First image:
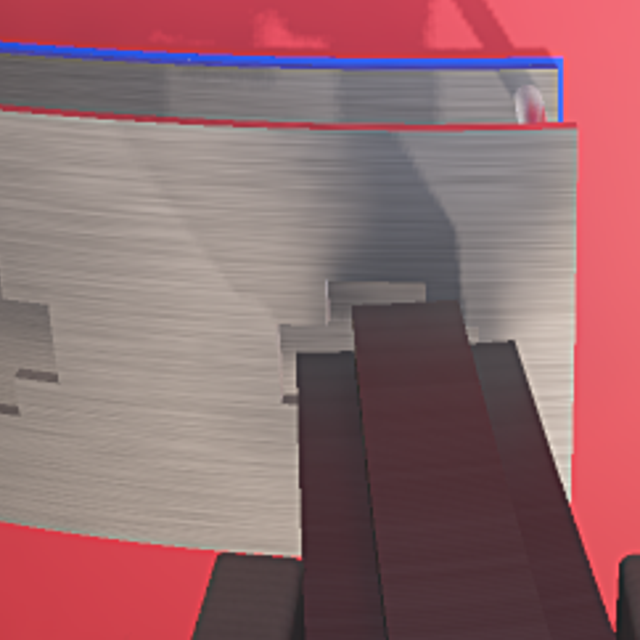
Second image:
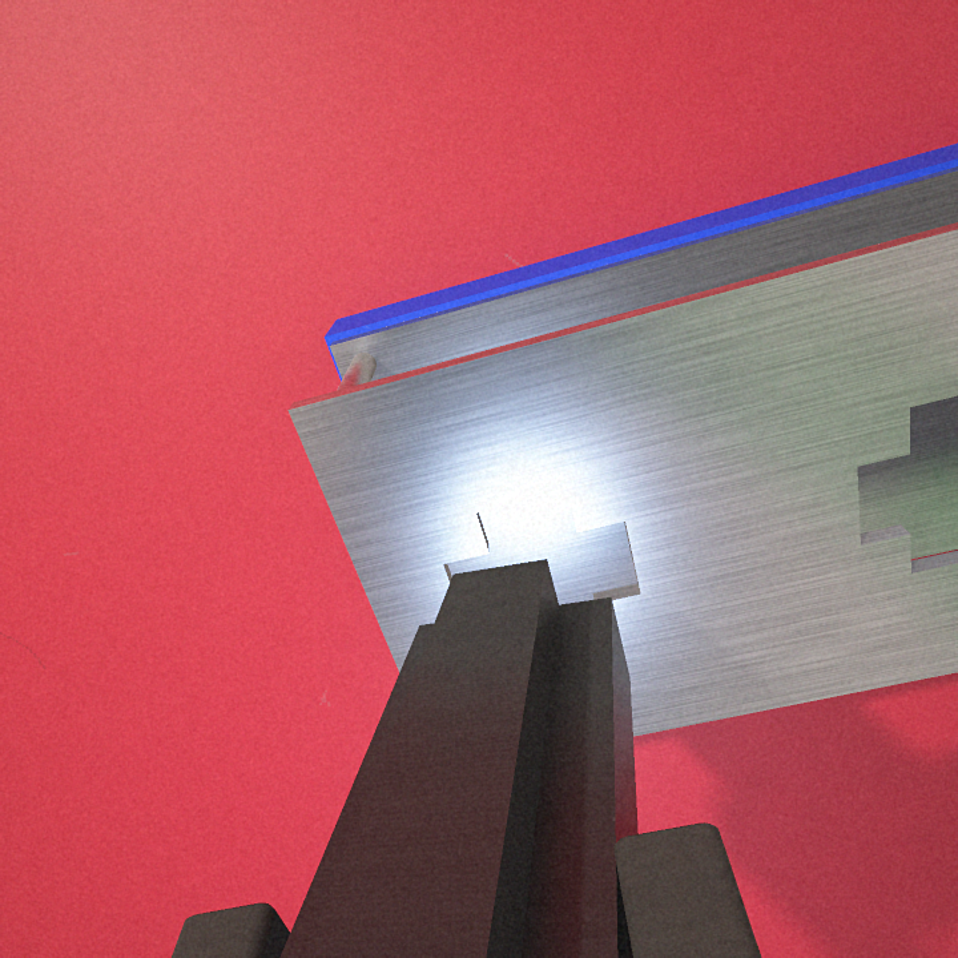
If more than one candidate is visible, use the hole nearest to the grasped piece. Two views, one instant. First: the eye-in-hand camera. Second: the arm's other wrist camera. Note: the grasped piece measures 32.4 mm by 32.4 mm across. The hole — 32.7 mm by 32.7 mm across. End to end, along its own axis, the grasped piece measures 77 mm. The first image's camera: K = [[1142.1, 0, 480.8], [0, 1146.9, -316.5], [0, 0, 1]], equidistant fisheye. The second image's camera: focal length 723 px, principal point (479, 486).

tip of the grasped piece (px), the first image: (407, 387)
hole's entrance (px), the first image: (378, 368)
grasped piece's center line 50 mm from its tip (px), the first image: (450, 628)
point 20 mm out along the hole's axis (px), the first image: (369, 432)
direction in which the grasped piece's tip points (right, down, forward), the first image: [-0.15, -0.05, 0.99]
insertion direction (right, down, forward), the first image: [-0.02, 0.07, 1.00]
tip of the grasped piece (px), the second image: (523, 651)
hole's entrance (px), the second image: (543, 579)
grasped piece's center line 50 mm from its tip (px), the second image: (474, 935)
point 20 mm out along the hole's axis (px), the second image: (553, 653)
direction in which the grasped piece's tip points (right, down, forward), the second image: [0.16, -0.38, 0.91]
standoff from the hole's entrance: 13.1 mm
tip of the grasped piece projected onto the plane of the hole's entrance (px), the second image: (519, 603)
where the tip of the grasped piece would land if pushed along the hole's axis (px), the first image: (410, 347)
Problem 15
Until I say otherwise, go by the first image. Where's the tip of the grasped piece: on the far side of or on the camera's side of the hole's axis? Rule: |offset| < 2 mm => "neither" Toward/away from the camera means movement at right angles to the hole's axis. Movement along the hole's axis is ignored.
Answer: camera's side
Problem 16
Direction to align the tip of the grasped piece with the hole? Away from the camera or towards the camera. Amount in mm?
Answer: away, 4.7 mm
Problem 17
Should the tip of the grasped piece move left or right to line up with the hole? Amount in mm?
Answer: left, 4.8 mm
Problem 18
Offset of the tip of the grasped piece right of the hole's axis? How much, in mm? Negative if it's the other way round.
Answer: 4.8
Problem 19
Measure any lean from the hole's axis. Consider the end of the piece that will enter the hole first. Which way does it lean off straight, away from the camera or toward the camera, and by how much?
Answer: Toward the camera, 6°
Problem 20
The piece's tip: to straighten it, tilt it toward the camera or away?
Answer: Away, by 6°.
